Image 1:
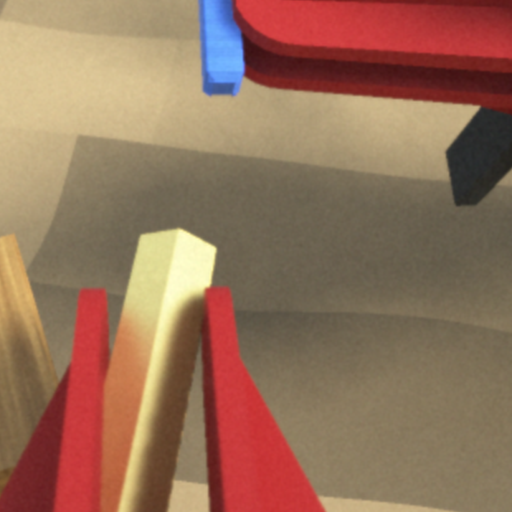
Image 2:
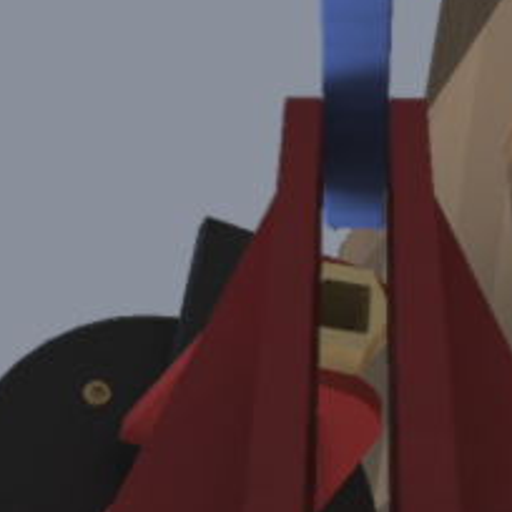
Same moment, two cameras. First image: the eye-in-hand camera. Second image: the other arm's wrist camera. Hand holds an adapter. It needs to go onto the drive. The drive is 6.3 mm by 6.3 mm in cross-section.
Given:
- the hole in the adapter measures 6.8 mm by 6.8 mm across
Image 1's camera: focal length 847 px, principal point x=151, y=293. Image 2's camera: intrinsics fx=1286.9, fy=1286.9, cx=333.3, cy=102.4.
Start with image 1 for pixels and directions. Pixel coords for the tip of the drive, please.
x=223, y=88
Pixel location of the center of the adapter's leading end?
x=177, y=252
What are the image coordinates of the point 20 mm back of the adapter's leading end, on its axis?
x=153, y=367
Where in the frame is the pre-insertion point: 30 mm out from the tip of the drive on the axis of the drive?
x=232, y=252
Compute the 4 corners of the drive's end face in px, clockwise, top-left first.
x=209, y=79, x=240, y=80, x=236, y=97, x=206, y=97
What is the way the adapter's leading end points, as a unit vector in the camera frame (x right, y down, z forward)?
[0.19, -0.85, 0.50]
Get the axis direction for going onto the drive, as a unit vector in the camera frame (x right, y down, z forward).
[-0.02, -0.94, 0.35]
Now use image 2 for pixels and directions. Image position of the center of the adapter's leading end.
x=344, y=305
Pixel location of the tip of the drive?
x=355, y=212
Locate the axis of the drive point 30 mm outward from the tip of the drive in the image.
x=353, y=362
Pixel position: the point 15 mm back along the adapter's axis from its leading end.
x=328, y=344
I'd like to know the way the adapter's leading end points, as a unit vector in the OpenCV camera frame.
[0.15, -0.50, -0.86]
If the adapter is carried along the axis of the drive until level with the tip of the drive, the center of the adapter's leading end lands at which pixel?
x=344, y=150
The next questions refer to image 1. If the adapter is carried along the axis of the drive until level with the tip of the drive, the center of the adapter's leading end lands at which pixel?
x=172, y=82
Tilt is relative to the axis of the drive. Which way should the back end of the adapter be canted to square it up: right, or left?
It should be canted right.
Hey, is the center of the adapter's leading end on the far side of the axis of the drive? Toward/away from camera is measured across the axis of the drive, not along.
no
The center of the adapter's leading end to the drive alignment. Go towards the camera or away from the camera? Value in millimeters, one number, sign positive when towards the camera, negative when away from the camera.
-3
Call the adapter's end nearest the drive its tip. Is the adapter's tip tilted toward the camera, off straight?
No.
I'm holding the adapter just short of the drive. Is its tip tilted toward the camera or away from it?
Away from the camera.
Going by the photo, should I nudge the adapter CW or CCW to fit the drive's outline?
Nudge it 3° CW.
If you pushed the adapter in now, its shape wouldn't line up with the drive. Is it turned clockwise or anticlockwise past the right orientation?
It's turned anticlockwise past it.
